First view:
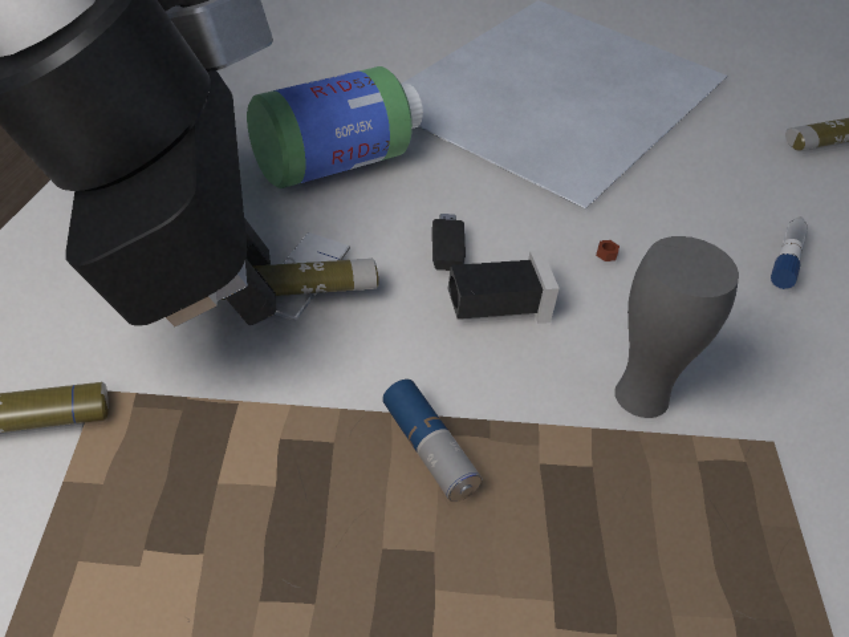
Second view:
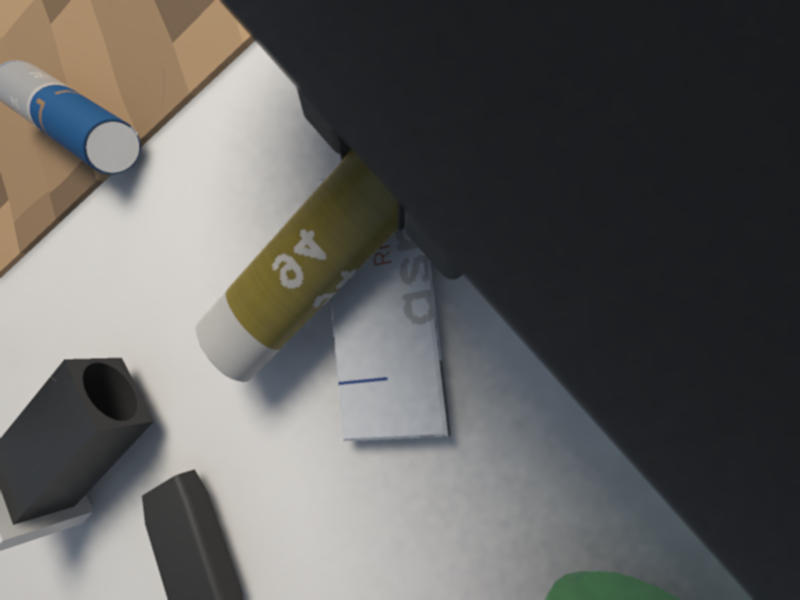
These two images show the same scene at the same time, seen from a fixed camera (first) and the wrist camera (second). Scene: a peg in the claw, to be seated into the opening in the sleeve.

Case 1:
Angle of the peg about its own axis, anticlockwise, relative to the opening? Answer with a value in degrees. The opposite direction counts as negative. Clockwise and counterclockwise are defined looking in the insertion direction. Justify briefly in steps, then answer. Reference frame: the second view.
Across its tip, its midline runs from (203, 326) to (240, 380)
Matched to the opening, that would run from (205, 326) to (238, 381)
So it's rolled about 4° anticlockwise
Final answer: 4
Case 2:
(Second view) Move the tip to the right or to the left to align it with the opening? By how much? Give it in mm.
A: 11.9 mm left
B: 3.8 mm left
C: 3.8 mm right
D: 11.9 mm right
A
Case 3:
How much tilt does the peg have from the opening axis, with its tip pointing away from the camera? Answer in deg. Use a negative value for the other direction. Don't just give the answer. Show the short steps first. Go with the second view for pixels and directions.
If it were straight, the peg would be seen about 57° from end-on
It's seen about 57° from end-on
Its back end leans 57 - 57 = 0°
Final answer: 0
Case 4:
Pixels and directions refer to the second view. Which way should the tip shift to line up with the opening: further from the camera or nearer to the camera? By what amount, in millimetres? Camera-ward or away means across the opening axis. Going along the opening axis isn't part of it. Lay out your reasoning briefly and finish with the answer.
The second view: tip at (221, 352), opening at (110, 390)
The first view: tip at (376, 273), opening at (454, 292)
Let g be the gap along the axis, d the offset away from the second view's camera, and s the offset to the right in the second view
s ≈ 11.9 mm
In the second view it looks 16.6 mm out along the axis: 0.73 g + 0.68 d - 0.04 s = 16.6
In the first view it looks -10.7 mm across the axis (down is positive): 0.99 d - 0.15 s = -10.7
Solving: g = 31.8 mm, d = -9.0 mm
Final answer: 9.0 mm further
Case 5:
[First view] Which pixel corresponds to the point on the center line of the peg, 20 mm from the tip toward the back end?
(330, 276)
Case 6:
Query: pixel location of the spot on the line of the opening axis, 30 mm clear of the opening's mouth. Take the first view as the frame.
(385, 297)
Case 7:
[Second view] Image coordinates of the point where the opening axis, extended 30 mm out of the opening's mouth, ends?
(186, 303)
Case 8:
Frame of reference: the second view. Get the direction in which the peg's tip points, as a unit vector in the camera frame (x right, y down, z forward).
[-0.70, 0.67, 0.26]
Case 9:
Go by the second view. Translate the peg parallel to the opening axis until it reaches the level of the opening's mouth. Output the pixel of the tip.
(134, 445)
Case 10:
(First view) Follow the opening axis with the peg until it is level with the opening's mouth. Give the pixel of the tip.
(446, 268)
